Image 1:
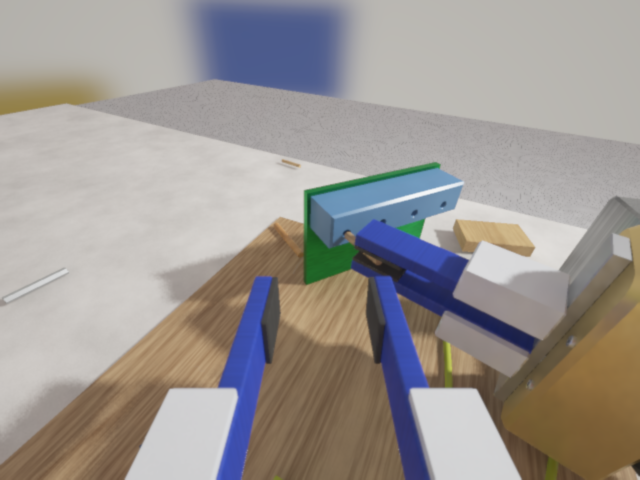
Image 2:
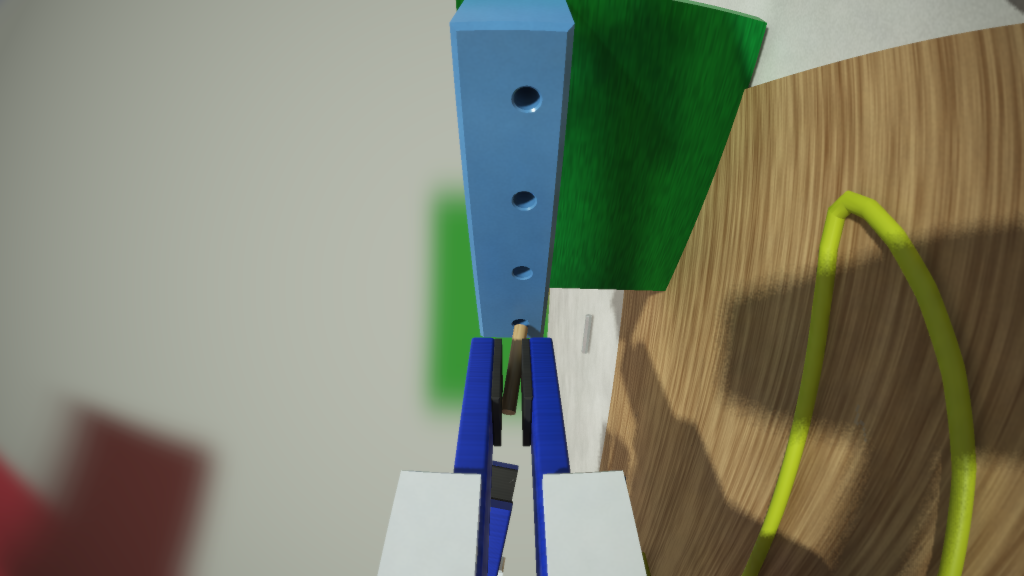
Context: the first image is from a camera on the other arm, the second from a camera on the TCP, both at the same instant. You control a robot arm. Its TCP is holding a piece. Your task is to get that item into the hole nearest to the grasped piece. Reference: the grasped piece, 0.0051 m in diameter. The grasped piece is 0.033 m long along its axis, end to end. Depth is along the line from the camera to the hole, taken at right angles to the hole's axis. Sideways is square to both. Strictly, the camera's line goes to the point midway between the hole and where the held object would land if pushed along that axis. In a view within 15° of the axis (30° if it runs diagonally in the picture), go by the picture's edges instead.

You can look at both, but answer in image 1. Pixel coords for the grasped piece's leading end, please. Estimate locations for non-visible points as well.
(347, 235)
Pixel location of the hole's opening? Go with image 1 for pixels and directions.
(346, 233)
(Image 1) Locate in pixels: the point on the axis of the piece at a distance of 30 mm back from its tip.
(375, 258)
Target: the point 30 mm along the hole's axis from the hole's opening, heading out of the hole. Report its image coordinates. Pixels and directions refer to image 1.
(373, 260)
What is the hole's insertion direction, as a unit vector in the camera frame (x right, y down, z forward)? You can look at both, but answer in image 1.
[-0.48, -0.53, 0.70]
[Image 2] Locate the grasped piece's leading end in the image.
(520, 328)
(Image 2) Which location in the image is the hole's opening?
(520, 324)
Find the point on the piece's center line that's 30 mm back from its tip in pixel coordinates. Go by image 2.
(509, 403)
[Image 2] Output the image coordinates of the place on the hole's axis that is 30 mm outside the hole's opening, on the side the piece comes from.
(518, 399)
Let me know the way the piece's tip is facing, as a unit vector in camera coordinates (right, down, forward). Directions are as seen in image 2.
[0.14, -0.78, 0.60]
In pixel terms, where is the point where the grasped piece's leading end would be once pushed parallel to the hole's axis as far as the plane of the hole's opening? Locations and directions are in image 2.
(521, 324)
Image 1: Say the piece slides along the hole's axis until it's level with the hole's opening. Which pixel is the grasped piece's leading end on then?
(346, 234)
